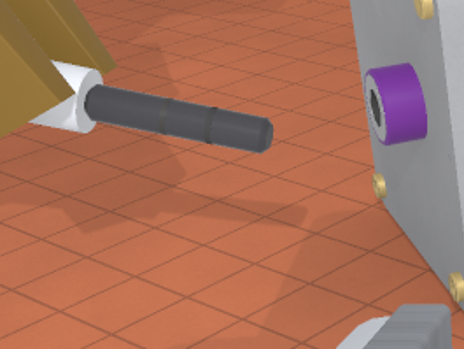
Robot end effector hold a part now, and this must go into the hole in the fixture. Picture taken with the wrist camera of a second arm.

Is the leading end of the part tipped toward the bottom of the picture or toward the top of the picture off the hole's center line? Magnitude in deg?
Down, 21.9°
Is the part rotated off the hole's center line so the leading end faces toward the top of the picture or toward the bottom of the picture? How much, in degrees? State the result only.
Down, 21.9°
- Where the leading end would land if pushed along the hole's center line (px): (382, 116)
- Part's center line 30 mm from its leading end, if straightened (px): (79, 171)
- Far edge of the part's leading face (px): (272, 138)
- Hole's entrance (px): (375, 108)
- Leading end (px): (269, 136)
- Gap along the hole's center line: 19.8 mm
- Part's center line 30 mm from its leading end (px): (89, 101)
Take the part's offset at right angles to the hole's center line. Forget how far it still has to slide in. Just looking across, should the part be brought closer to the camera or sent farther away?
farther away
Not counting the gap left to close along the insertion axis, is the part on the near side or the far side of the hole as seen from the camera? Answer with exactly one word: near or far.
near
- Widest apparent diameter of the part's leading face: 26 px
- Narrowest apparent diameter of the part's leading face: 6 px
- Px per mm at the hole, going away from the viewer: 1.2
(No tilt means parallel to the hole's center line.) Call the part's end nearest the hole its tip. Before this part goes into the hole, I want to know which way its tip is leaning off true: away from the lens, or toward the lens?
Toward the lens
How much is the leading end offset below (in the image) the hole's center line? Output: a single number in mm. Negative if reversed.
1.7
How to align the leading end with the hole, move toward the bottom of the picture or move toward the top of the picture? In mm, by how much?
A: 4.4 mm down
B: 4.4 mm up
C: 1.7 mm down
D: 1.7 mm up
D
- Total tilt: 30.4°
